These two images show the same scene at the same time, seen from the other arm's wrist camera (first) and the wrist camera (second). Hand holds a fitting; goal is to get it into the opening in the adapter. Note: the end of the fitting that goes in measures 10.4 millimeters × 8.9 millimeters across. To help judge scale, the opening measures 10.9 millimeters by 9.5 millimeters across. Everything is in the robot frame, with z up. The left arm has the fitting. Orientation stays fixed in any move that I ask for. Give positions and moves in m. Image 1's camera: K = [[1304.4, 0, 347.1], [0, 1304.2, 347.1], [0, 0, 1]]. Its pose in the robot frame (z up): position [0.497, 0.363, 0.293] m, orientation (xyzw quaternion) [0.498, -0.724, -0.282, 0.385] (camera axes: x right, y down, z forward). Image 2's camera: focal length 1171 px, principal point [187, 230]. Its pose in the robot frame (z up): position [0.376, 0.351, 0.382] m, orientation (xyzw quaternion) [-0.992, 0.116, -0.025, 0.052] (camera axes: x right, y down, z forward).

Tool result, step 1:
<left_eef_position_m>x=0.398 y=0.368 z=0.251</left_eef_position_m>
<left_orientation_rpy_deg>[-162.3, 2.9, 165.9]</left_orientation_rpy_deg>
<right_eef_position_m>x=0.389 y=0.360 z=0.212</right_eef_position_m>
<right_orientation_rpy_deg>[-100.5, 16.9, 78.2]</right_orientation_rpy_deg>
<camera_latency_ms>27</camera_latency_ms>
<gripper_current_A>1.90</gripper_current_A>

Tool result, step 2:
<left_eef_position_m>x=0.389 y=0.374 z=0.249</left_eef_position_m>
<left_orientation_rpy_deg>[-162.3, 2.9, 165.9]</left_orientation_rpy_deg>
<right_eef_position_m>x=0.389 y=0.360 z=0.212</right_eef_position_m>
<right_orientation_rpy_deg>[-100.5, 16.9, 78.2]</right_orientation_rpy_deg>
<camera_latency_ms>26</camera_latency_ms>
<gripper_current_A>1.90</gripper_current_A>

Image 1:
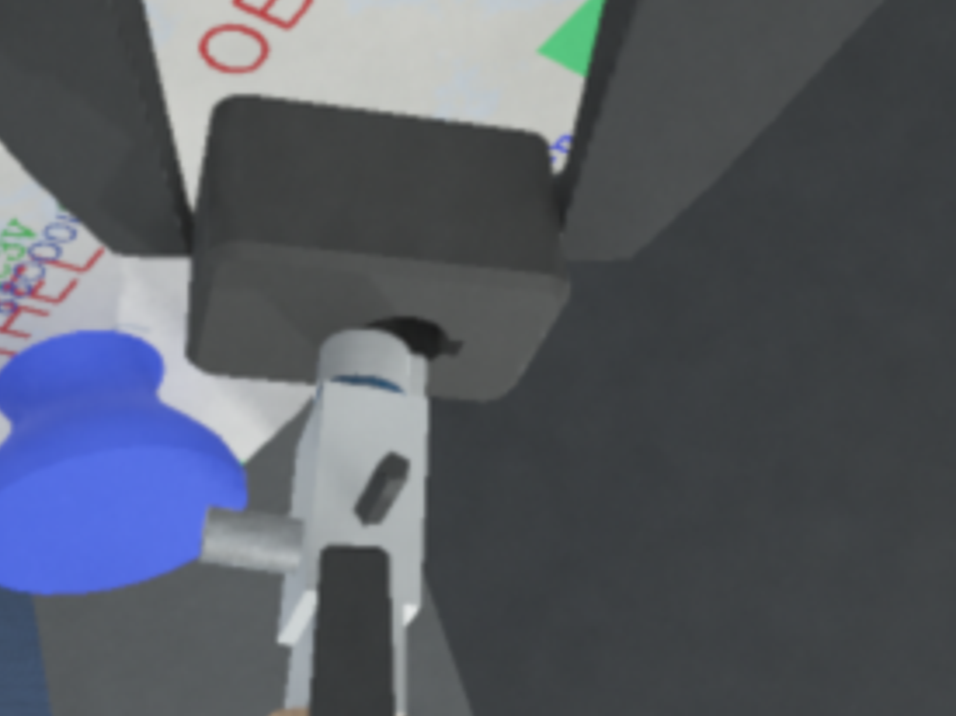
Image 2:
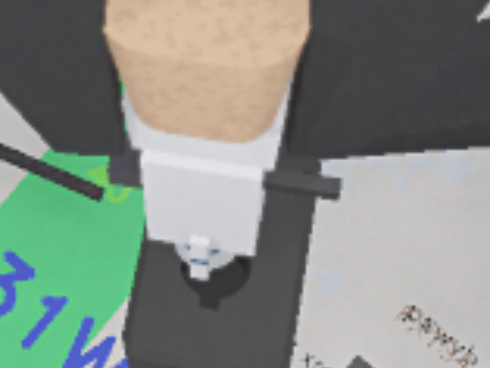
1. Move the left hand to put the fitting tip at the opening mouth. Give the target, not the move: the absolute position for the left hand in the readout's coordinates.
x=0.389 y=0.370 z=0.249

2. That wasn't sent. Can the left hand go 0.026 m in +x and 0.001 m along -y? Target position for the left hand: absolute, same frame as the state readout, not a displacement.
x=0.415 y=0.373 z=0.249

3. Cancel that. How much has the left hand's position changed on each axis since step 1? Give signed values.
x=-0.009 y=0.006 z=-0.002
